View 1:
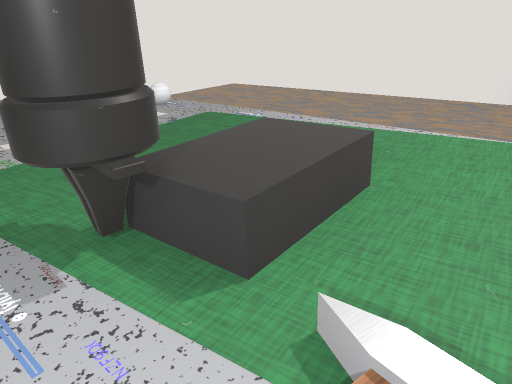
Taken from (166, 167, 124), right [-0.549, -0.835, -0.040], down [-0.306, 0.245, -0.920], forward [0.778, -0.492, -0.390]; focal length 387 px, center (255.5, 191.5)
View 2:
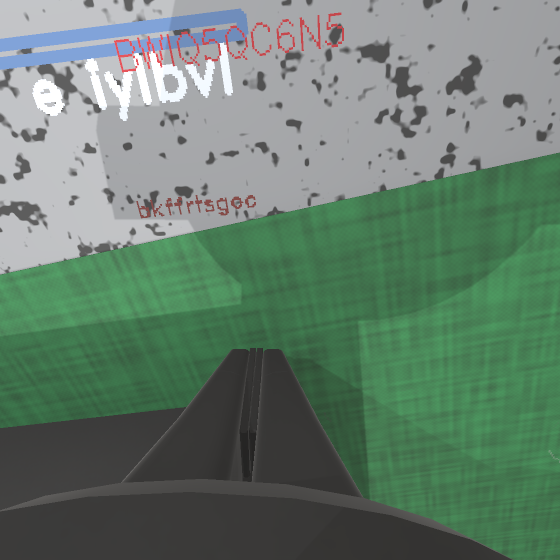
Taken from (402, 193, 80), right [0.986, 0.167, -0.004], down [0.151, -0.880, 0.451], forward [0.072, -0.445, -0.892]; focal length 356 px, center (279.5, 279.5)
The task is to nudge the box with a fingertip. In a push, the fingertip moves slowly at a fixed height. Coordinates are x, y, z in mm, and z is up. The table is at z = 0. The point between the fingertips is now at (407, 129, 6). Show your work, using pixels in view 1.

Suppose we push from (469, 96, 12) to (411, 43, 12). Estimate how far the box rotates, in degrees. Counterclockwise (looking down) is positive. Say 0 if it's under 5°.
Center of mass: (258, 175)
Path: (129, 182) to (221, 188)
Looking along the push, its line passes 2 mm right of the center of mass.
That leaves almost no lever to turn it.
Answer: 0
